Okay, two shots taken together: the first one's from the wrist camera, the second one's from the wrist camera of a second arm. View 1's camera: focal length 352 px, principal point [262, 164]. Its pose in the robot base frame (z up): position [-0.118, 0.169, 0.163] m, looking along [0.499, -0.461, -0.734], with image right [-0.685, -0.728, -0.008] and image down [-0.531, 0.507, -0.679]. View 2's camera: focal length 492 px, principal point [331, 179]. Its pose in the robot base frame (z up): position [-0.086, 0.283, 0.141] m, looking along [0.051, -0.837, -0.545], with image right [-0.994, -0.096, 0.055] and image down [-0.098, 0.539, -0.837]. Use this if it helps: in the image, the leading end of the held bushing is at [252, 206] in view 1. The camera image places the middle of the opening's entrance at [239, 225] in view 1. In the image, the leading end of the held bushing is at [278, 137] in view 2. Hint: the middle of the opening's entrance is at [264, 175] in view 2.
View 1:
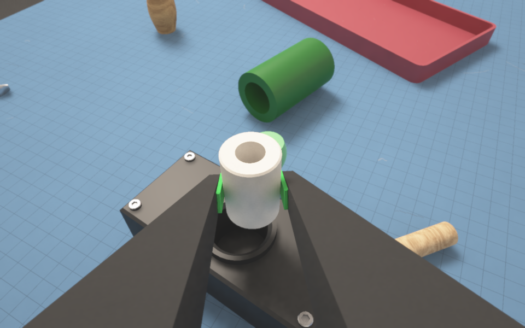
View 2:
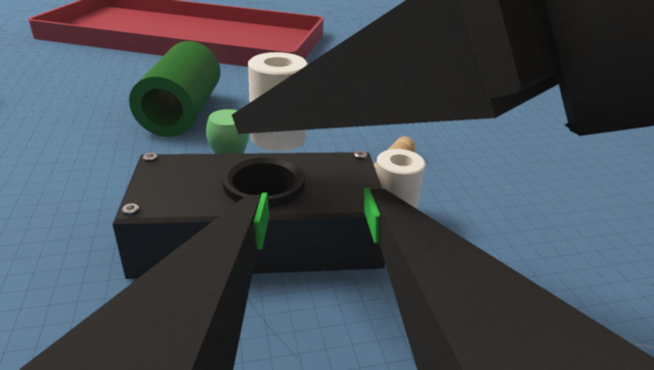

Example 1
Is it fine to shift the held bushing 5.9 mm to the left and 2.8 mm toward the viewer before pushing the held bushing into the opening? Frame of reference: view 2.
Yes. It's already straight, so go ahead.
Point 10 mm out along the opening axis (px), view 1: [237, 212]
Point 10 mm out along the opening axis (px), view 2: [263, 154]
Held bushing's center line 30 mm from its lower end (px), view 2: [278, 63]
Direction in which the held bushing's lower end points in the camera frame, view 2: [-0.05, 0.84, 0.54]
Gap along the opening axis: 15.8 mm
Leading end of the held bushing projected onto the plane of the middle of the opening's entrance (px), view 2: [278, 171]
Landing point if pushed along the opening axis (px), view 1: [253, 227]
